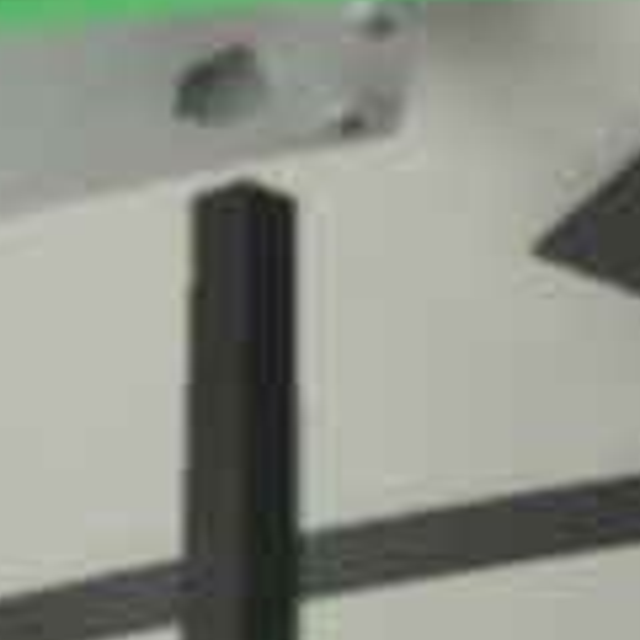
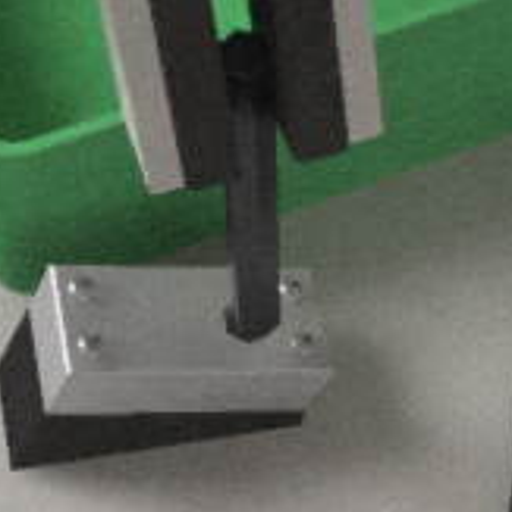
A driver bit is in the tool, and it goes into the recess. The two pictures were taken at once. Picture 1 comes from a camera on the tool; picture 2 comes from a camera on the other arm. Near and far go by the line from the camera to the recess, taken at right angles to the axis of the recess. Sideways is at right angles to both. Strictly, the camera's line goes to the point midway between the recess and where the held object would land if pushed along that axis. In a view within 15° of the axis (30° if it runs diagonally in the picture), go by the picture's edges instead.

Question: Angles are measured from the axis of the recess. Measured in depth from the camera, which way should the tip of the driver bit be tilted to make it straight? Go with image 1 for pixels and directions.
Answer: Toward the camera

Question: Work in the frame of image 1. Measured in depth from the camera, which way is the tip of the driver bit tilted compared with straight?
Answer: Away from the camera

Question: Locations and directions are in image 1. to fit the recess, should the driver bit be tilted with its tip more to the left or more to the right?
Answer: left

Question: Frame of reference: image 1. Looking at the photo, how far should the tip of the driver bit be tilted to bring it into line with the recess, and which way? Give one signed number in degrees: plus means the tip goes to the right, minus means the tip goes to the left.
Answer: -20°

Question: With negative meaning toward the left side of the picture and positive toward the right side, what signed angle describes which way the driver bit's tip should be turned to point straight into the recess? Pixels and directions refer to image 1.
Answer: -20°

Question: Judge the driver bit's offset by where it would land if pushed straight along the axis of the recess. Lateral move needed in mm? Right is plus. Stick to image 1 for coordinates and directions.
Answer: 3 mm

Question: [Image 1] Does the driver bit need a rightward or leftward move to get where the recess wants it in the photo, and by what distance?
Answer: Rightward, 3 mm

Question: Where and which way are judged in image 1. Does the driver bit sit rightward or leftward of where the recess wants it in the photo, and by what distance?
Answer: Leftward, 3 mm

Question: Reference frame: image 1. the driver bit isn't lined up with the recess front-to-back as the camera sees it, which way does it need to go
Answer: forward, toward the camera
